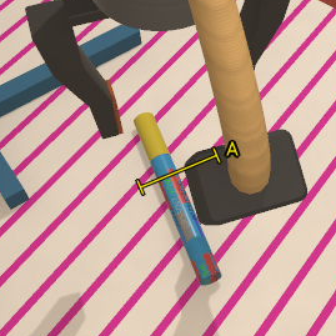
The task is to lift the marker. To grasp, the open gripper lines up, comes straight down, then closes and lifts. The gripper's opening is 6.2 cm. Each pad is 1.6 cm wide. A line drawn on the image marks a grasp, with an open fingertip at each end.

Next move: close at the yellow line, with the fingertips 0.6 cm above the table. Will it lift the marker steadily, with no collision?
Yes.
